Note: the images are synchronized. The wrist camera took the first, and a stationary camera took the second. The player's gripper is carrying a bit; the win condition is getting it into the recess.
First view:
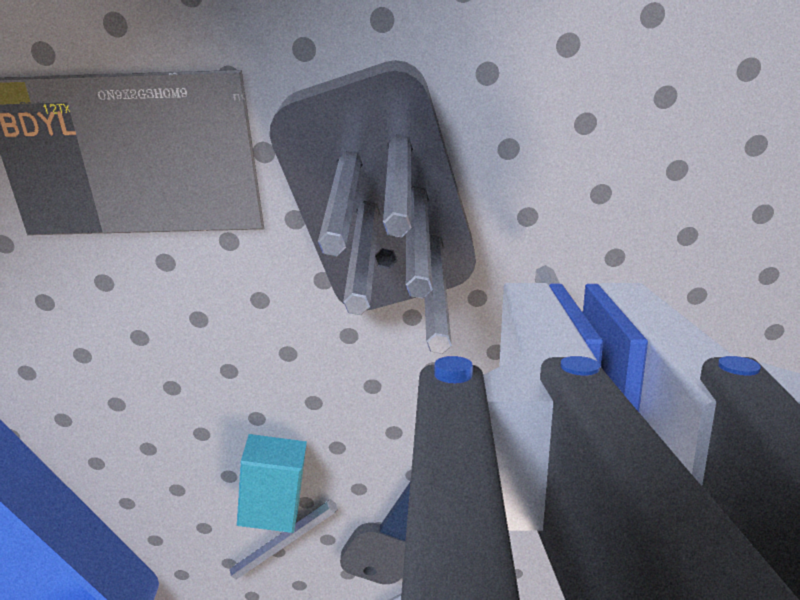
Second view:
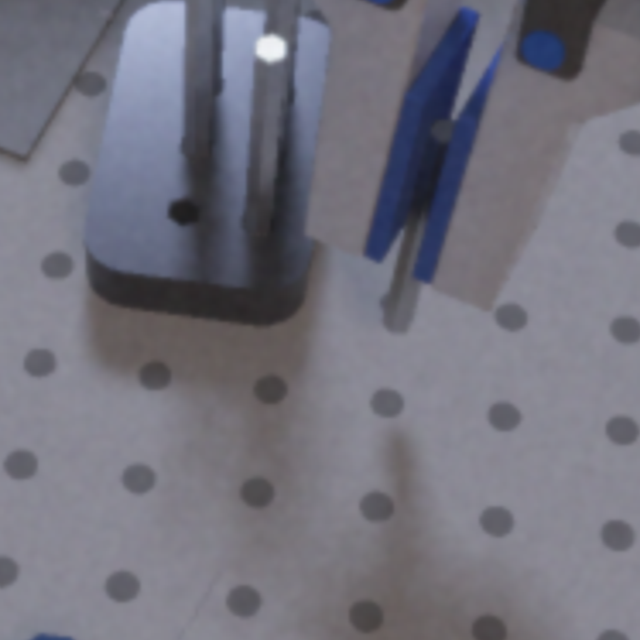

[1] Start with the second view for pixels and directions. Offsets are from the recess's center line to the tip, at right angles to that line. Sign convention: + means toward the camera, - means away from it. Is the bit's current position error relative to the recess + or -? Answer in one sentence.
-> The error is +.
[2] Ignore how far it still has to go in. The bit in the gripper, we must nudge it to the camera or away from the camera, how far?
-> Away from the camera, 14.7 mm.
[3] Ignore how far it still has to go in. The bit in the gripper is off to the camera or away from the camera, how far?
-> To the camera, 14.7 mm.
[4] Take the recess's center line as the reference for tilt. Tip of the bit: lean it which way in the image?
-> Right
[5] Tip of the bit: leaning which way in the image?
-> Left
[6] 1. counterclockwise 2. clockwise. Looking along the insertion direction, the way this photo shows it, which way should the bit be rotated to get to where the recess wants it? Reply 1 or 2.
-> 1
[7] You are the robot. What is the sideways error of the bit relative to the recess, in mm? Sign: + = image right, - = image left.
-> +30.0 mm
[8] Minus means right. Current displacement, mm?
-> -30.0 mm
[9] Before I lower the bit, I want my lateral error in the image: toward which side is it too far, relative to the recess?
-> The right.
